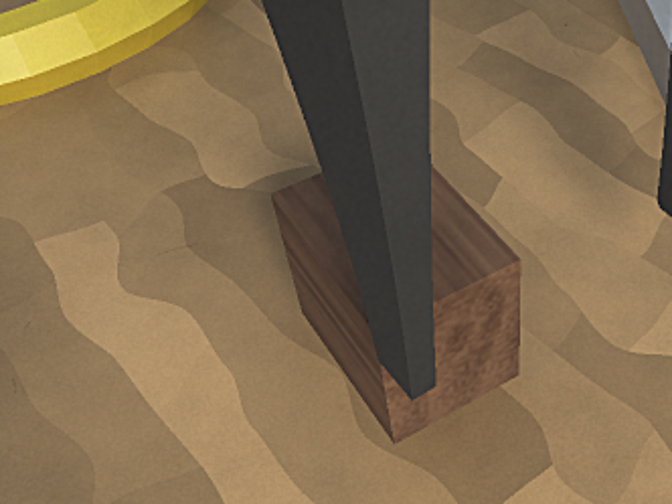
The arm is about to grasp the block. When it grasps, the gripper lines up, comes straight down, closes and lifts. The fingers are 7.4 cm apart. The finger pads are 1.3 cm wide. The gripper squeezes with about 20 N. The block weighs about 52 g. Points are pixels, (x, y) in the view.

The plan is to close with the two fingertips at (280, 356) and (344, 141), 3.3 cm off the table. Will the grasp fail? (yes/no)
yes
